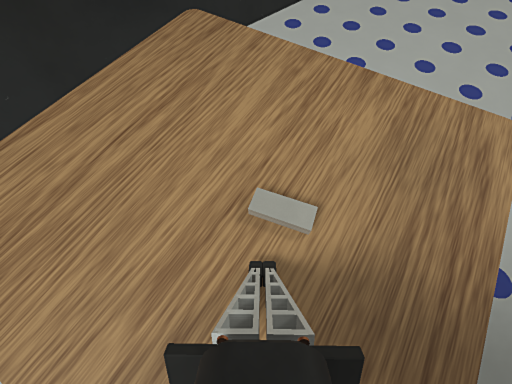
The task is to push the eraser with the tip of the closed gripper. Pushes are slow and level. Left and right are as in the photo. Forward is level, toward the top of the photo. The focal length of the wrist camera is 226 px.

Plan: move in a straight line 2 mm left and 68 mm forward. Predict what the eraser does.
It slides, and turns clockwise by about 45° (seen from above).
